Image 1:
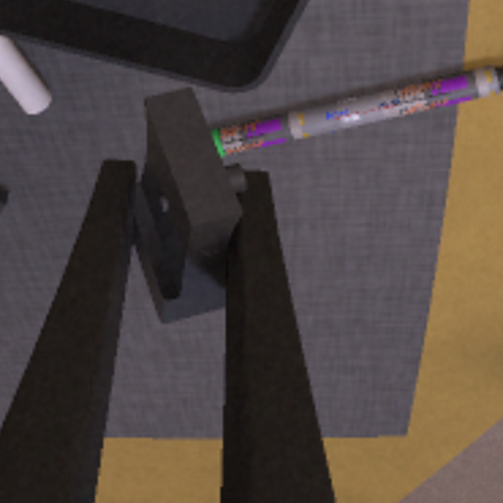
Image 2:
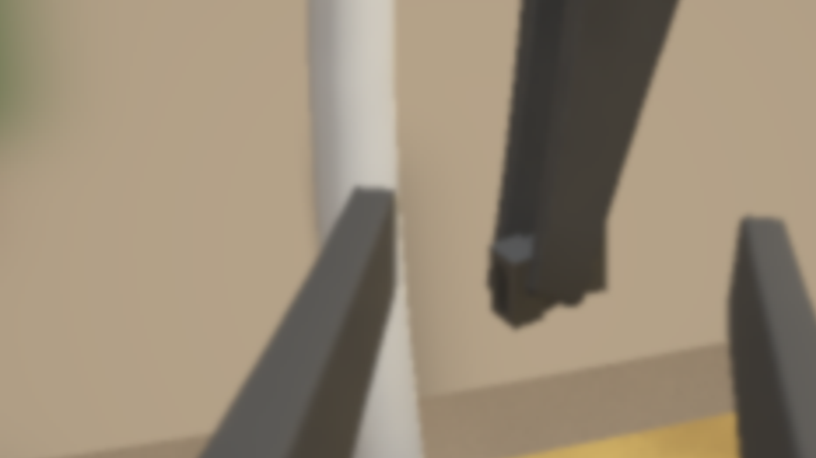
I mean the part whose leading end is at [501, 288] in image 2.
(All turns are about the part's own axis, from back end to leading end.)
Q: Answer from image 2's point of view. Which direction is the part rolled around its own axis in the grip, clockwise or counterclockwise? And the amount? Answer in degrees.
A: Clockwise, 22.1°

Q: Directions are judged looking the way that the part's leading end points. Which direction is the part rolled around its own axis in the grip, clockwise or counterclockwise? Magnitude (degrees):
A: Counterclockwise, 22.1°
